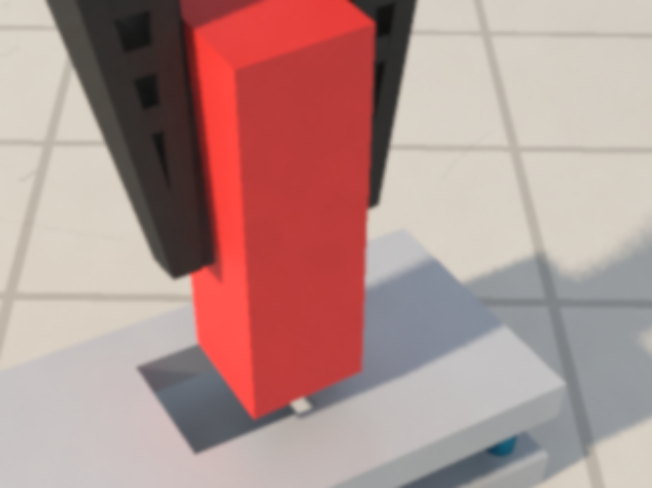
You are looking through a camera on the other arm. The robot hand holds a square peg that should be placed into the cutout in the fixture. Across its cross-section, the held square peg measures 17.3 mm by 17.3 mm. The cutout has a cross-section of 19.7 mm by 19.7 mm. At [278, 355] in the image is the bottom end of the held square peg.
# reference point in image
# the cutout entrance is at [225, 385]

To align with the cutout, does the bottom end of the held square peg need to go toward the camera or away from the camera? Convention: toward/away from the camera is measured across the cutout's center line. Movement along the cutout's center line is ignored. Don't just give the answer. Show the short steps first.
Lower end at [278, 355], cutout at [225, 385]
Gap along the axis ≈ 5.4 mm
Pushed straight in, it lands at [277, 382]
Its miss has a component of 3.1 px away from the camera
Scale that way ≈ 4.88 px/mm
Offset = 3.1 / 4.88 = 0.6 mm
So: Toward

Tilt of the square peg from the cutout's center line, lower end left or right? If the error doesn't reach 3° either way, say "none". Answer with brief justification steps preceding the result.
Lower end at [278, 355]
50 mm back along its center line: [267, 53]
If it were straight, that would be at [283, 42]
The difference has a component of 16.5 px left
At about 8.74 px/mm, that's 16.5 / 8.74 = 1.9 mm
Its top leans asin(1.9 / 50) = 2° that way, so its lower end points right
So: none

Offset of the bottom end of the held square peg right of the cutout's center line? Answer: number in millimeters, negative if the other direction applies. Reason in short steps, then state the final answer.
Lower end at [278, 355], cutout at [225, 385]
Gap along the axis ≈ 5.4 mm
Pushed straight in, it lands at [277, 382]
Its miss has a component of 52.5 px right
Scale that way ≈ 6.87 px/mm
Offset = 52.5 / 6.87 = 7.6 mm
So: 7.6

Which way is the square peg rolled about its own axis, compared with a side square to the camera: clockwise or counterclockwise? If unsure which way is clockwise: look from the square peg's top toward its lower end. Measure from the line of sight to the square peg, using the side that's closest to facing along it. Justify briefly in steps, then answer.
Across its lower end, its midline runs from [224, 378] to [330, 333]
Square to the camera, that would run from [218, 357] to [338, 353]
So it's rolled about 28° counterclockwise
So: Counterclockwise
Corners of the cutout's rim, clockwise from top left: [135, 366], [252, 323], [318, 405], [195, 455]
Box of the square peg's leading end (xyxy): [197, 298, 362, 419]
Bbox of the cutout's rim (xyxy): [135, 323, 318, 455]
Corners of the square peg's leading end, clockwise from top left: [197, 340], [300, 298], [362, 371], [254, 419]
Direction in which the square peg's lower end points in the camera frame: [0.03, 0.71, 0.70]
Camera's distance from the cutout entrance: 17.6 cm
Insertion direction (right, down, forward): [-0.01, 0.74, 0.67]
